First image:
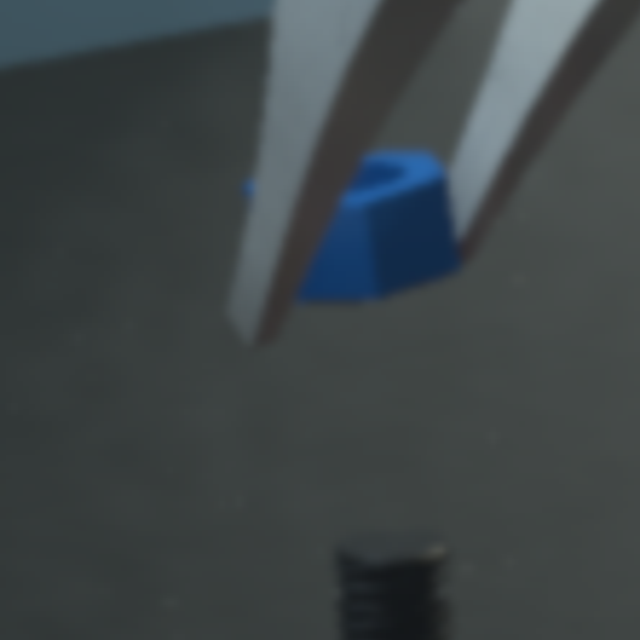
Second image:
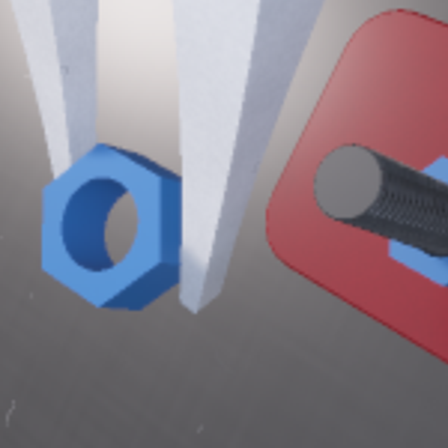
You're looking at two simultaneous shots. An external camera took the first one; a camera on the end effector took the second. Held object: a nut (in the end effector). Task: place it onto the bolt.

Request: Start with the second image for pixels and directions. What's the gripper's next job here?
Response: Tilt the nut's back end 2° toward the top of the picture and 5° further from the camera, pivoting on its leading end. Shift the nut 15.8 mm toward the top of the picture and 15.8 mm nearer to the camera. Then guide it straight on.
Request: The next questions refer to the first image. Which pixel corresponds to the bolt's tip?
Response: (391, 543)
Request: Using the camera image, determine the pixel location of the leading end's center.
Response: (359, 276)
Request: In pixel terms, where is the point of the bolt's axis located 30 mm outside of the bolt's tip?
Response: (375, 244)
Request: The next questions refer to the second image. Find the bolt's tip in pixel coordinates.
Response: (346, 182)
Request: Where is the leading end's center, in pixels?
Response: (141, 231)
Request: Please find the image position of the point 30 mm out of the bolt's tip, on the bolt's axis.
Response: (232, 136)
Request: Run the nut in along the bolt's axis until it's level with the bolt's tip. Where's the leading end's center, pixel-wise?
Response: (229, 254)
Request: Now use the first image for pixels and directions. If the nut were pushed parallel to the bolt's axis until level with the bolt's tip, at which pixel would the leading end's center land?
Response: (371, 489)
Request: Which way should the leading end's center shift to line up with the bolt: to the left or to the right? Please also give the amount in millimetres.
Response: 1.7 mm right
